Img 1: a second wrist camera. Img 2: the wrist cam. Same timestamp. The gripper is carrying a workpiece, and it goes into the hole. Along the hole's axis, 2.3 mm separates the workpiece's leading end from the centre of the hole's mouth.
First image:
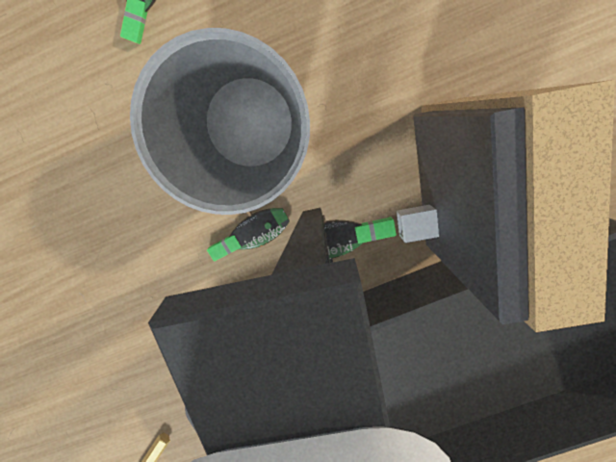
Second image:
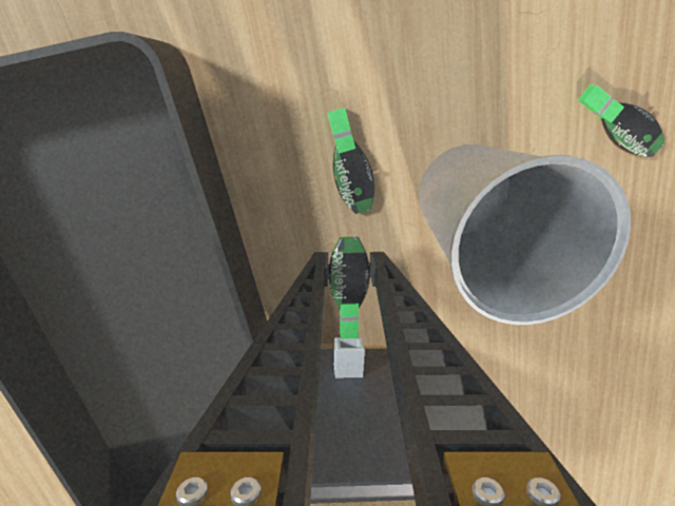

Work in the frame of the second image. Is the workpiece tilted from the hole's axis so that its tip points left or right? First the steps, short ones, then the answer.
Tip at (349, 336)
30 mm back along its center line: (349, 267)
If it were straight, that would be at (352, 268)
The difference has a component of 3.6 px left
At about 2.64 px/mm, that's 3.6 / 2.64 = 1.4 mm
Its rear end leans asin(1.4 / 30) = 3° that way, so its tip points right
Answer: right
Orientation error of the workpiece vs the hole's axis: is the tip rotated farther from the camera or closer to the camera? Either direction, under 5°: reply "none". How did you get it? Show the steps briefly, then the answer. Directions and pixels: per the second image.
Tip at (349, 336)
30 mm back along its center line: (349, 267)
If it were straight, that would be at (352, 268)
The difference has a component of 0.8 px farther from the camera
At about 1.09 px/mm, that's 0.8 / 1.09 = 0.7 mm
Its rear end leans asin(0.7 / 30) = 1° that way, so its tip points closer to the camera
Answer: none
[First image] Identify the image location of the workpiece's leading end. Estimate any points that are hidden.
(393, 226)
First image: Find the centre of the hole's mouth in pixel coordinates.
(400, 226)
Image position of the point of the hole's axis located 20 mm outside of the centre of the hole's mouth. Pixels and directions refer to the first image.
(351, 235)
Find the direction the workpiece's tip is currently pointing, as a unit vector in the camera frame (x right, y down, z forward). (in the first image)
[0.97, -0.21, -0.09]
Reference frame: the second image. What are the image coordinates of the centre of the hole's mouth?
(349, 343)
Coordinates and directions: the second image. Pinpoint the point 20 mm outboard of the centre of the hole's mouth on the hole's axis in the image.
(351, 299)
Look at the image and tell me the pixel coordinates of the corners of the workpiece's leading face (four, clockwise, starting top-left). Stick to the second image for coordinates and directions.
(340, 333), (357, 332), (358, 338), (341, 339)
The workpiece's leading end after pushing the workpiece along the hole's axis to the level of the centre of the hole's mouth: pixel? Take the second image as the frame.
(349, 340)
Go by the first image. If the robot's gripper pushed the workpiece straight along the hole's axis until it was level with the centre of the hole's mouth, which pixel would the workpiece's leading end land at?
(399, 225)
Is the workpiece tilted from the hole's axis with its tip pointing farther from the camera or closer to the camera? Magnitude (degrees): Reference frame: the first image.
closer, 2°
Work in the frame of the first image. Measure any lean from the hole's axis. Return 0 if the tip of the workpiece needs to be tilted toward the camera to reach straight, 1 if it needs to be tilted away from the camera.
1
